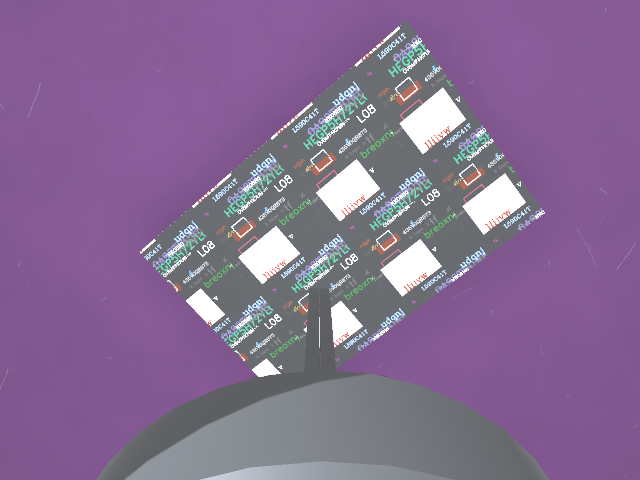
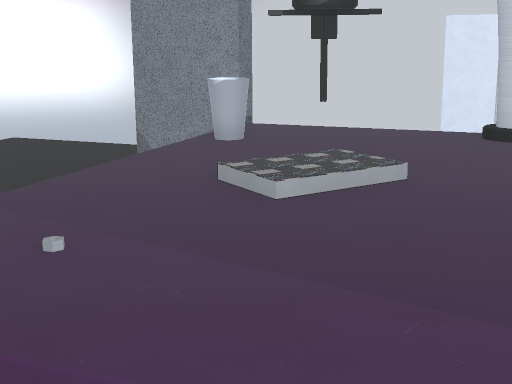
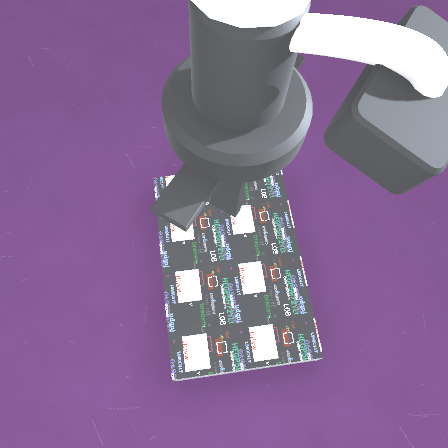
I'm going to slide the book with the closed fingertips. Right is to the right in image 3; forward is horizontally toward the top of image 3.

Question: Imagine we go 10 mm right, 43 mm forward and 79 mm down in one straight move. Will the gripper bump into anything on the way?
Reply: Yes.
